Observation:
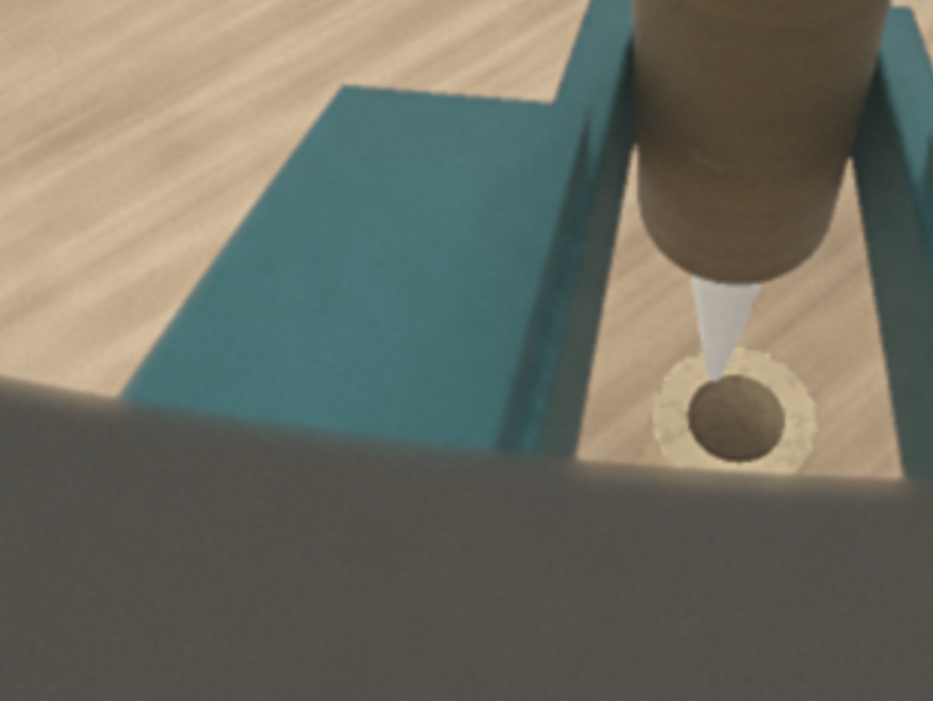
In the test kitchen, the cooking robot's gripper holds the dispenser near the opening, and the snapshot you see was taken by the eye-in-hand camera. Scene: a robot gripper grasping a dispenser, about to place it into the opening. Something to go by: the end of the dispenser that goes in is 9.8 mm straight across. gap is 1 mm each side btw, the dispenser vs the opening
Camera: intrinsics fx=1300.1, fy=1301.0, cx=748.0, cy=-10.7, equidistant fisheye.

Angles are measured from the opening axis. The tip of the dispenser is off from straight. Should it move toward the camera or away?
toward
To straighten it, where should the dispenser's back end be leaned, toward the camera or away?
It should be leaned away from the camera.
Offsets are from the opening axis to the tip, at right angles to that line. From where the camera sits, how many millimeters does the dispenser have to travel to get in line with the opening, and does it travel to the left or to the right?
4.1 mm, to the right
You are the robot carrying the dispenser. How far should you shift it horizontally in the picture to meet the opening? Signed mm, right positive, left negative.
+4.1 mm
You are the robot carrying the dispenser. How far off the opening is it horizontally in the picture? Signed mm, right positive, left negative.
-4.1 mm
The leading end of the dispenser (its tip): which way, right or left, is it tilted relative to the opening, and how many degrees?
Right, 3°
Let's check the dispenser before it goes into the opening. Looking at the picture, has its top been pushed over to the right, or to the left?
Left
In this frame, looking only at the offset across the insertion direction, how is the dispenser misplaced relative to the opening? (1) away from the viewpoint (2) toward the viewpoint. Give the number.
1
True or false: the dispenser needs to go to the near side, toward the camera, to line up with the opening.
True
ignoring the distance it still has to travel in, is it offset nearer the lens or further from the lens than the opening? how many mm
further from the lens, 3.9 mm
